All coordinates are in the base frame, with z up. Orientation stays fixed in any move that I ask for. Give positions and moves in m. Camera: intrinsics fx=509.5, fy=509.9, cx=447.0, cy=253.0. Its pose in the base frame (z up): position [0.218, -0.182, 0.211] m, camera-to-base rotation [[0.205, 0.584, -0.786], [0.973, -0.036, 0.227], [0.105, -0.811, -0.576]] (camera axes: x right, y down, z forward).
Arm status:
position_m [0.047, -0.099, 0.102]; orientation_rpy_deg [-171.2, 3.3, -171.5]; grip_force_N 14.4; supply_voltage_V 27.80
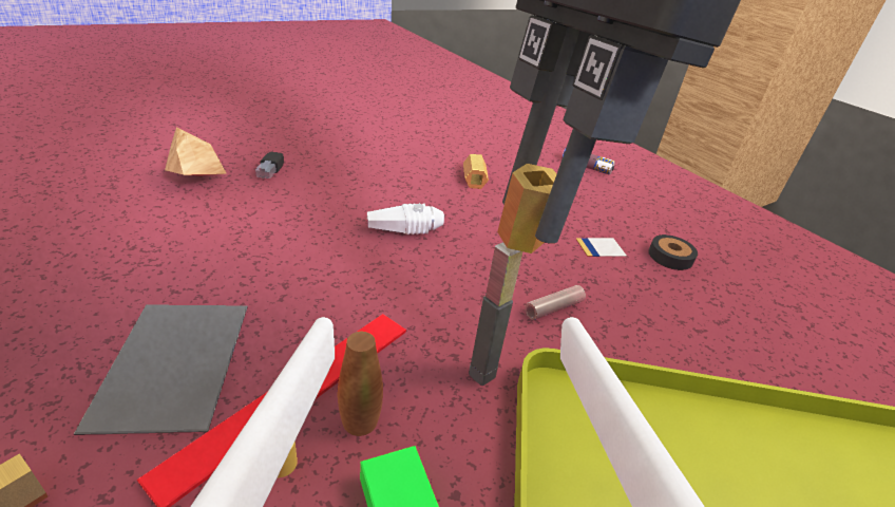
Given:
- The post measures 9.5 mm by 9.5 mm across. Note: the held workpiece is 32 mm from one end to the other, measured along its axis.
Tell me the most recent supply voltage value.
27.80 V
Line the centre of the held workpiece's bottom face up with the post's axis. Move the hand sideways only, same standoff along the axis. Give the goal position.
[0.046, -0.103, 0.102]
